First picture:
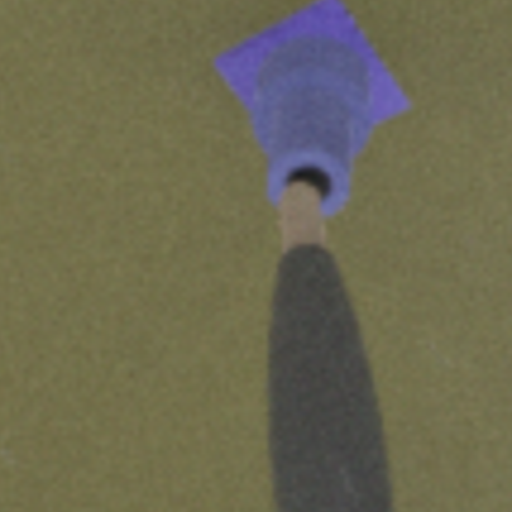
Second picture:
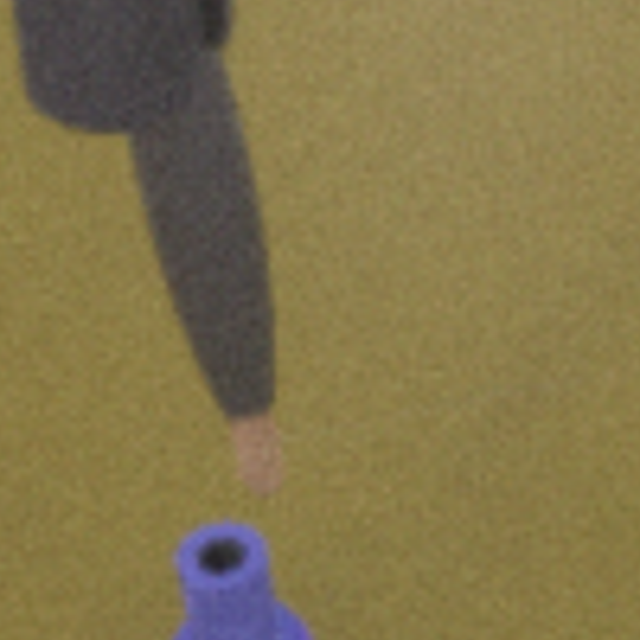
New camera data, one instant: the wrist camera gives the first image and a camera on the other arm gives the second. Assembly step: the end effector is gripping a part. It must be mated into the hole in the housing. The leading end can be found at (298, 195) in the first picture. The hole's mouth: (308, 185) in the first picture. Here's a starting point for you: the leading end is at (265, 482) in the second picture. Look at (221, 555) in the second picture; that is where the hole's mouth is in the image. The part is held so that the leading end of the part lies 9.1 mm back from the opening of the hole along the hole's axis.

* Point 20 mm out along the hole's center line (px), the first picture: (301, 316)
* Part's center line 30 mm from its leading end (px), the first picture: (324, 422)
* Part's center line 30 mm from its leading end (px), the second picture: (205, 221)
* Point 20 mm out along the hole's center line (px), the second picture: (189, 383)
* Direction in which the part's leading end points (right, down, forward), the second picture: [0.13, 0.71, 0.69]
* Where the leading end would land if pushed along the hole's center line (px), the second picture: (278, 558)
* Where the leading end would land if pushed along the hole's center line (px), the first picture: (302, 139)
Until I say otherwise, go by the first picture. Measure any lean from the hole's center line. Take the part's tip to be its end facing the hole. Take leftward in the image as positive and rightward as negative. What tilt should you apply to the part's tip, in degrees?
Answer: -5°
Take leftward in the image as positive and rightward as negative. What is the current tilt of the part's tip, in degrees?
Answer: 5°
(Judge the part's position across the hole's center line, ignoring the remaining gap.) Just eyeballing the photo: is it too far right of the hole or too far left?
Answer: It's too far left.
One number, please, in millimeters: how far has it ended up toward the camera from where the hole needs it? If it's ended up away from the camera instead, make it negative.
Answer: +4.9 mm
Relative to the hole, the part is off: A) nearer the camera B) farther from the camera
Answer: A
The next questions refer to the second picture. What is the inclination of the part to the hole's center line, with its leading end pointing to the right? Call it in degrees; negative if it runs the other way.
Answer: 3
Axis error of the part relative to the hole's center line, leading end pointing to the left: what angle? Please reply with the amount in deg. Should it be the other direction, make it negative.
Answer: -3
